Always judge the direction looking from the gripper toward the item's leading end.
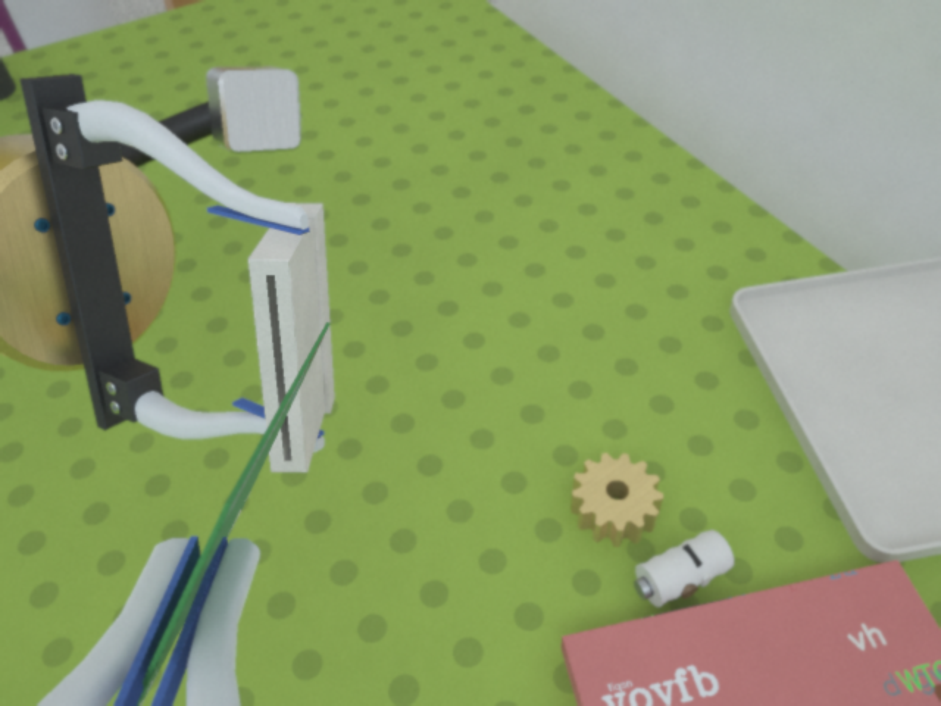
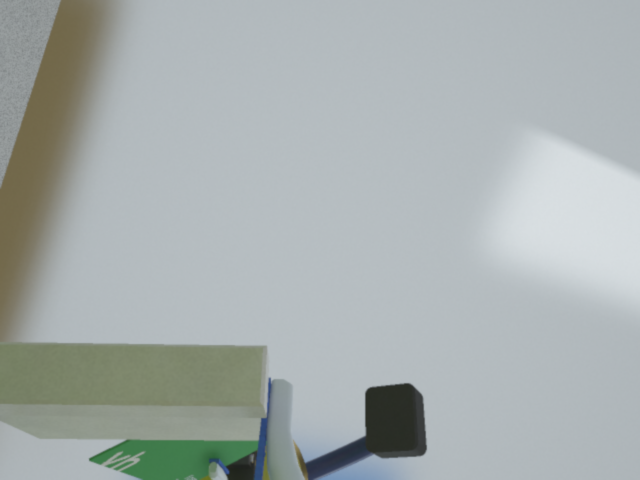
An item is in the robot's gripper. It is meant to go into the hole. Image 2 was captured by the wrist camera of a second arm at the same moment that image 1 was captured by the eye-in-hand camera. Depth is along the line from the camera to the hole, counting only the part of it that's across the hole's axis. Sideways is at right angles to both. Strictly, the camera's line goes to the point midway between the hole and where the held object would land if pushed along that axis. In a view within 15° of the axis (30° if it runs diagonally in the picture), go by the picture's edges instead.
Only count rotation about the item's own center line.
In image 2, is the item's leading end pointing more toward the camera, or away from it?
toward

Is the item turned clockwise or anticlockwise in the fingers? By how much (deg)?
clockwise, 26.0°

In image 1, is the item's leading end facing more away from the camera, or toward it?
away

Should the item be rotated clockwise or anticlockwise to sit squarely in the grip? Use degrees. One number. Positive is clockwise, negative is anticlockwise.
-26.0
